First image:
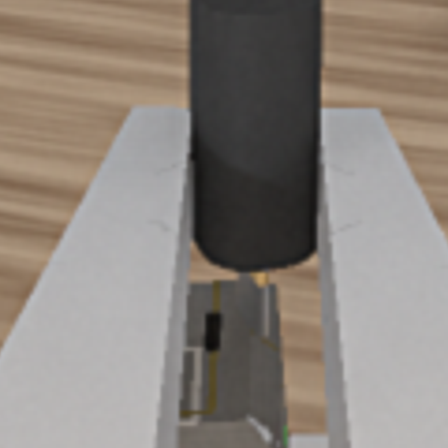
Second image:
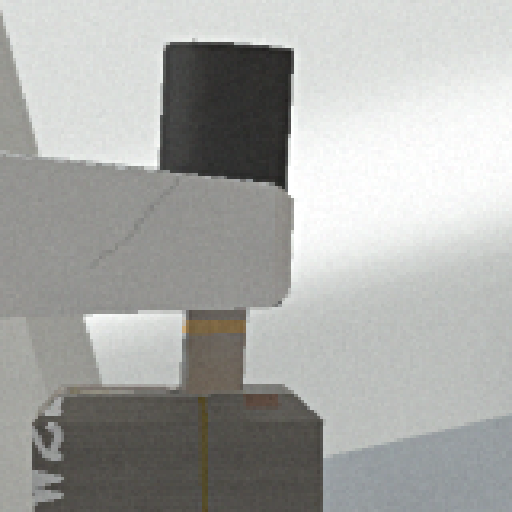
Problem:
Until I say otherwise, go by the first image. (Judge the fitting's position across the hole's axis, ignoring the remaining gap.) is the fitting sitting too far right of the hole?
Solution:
yes
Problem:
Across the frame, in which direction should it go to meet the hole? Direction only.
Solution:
left
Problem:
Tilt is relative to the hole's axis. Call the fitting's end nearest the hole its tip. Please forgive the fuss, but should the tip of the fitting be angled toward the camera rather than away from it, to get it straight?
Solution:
No
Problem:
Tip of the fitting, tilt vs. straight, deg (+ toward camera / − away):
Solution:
3°
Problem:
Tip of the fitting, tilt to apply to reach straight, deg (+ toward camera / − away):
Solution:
-3°
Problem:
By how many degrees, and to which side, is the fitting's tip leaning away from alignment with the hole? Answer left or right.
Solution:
5 degrees, left
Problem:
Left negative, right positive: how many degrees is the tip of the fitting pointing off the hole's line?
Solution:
-5°
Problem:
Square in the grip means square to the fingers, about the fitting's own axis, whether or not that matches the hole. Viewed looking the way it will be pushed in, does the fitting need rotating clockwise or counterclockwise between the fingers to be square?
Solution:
clockwise
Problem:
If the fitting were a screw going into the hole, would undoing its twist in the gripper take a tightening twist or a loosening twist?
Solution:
It would take a tightening twist of 19 degrees.
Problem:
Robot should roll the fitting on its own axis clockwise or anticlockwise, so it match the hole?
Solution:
clockwise
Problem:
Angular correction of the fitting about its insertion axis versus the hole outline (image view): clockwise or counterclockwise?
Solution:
clockwise
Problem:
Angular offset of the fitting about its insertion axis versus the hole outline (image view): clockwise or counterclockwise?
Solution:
counterclockwise
